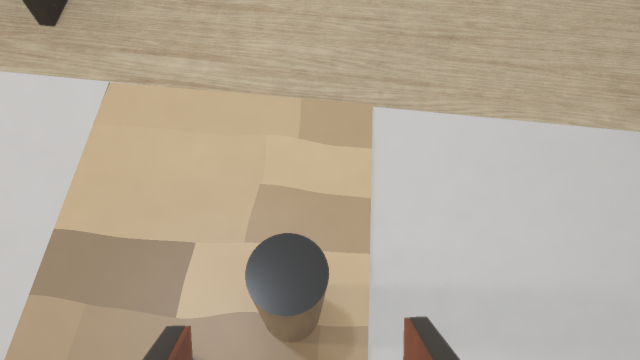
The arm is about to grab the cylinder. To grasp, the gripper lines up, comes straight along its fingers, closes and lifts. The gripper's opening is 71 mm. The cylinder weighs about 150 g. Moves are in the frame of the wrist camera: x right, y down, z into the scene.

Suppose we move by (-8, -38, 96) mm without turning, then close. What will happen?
It slips out as the fingers close.
